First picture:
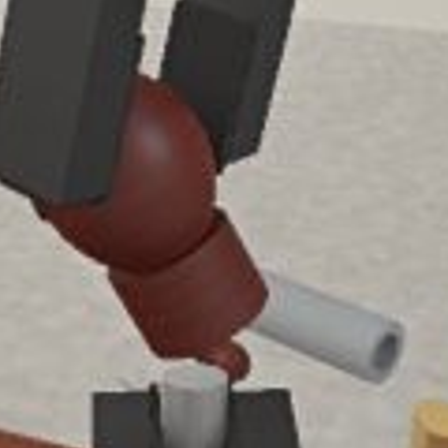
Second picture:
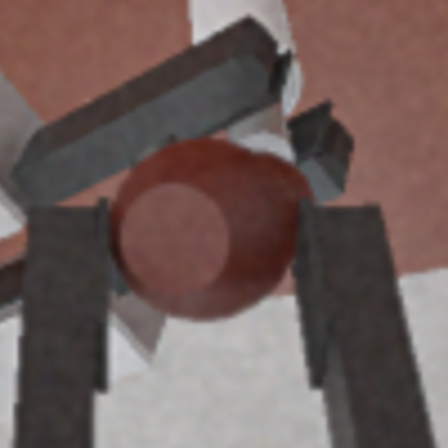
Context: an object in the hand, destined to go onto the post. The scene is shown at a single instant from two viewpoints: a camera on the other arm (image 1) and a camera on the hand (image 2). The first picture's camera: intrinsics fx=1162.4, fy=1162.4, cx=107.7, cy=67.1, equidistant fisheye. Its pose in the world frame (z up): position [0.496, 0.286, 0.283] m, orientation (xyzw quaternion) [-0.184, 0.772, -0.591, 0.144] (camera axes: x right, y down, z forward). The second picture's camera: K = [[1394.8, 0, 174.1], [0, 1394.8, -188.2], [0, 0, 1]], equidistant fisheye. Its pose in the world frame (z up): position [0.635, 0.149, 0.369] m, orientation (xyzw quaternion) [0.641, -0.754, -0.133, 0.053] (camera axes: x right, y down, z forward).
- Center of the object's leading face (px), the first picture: (210, 321)
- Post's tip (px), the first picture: (194, 376)
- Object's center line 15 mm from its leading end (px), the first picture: (151, 219)
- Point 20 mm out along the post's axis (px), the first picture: (197, 223)
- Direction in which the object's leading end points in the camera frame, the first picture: [0.49, 0.86, 0.16]
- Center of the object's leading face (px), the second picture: (255, 212)
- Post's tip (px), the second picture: (262, 161)
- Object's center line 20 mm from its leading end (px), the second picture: (209, 228)
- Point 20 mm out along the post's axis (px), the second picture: (274, 234)
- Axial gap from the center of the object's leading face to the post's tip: 9 mm
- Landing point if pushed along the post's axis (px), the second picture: (250, 182)
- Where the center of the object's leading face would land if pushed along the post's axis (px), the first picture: (208, 385)
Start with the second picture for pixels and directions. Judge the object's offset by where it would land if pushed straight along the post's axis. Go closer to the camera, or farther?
Closer.
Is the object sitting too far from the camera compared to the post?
Yes
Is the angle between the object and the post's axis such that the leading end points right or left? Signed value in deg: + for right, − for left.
15
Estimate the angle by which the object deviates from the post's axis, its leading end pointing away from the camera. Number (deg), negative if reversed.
25
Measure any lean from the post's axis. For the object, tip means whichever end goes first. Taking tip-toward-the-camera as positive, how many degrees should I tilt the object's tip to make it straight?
25 degrees
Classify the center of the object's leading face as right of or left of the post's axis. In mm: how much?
2 mm left
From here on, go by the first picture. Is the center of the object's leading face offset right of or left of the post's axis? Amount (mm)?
2 mm right
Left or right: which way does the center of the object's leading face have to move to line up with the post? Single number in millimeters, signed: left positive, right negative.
2
